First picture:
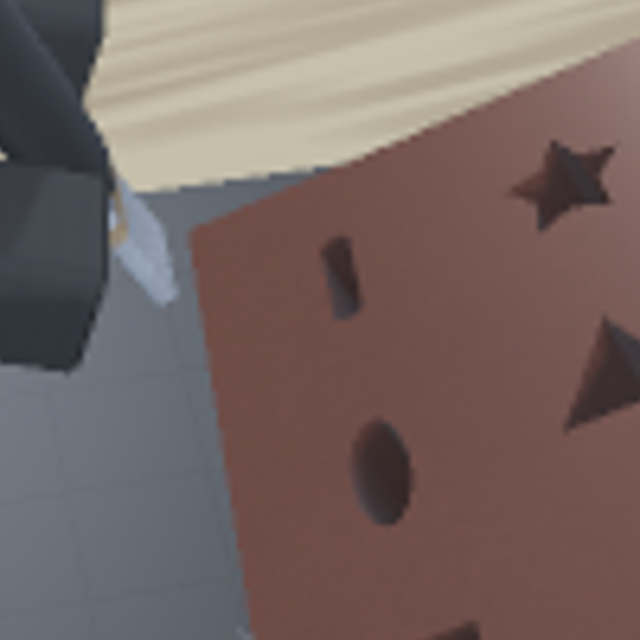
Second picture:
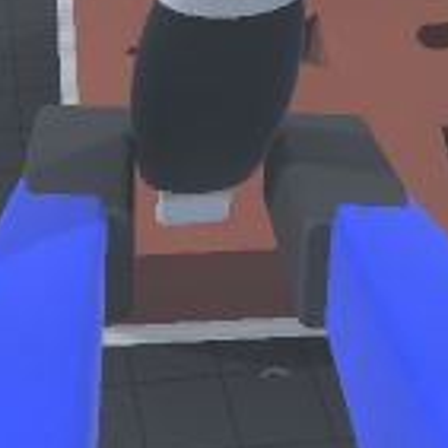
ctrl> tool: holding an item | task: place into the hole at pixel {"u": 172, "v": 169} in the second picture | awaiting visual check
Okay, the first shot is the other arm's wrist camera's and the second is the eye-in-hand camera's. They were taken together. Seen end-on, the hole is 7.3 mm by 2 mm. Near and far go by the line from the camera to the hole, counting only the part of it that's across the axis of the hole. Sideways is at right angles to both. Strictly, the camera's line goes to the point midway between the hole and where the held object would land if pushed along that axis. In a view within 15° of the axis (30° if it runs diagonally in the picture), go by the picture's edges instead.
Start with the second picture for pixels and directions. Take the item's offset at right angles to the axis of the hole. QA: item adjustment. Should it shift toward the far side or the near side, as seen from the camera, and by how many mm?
Far side, 9.0 mm

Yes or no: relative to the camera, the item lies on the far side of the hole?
No

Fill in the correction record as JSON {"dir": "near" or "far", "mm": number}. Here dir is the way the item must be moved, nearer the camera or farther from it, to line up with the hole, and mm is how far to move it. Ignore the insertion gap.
{"dir": "far", "mm": 9.0}

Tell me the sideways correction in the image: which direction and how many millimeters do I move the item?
Left, 2.5 mm

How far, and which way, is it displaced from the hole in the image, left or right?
2.5 mm right

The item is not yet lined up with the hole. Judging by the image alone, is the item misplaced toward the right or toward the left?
Toward the right

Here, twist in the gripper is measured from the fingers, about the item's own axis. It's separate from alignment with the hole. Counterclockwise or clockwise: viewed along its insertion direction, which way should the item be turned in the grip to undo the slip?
It should be turned clockwise in the grip.

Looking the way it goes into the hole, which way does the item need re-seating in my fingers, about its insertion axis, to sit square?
Clockwise

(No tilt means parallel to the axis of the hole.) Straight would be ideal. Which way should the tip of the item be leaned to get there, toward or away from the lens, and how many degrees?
Toward the lens, 2°

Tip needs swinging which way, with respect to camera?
Toward the camera.
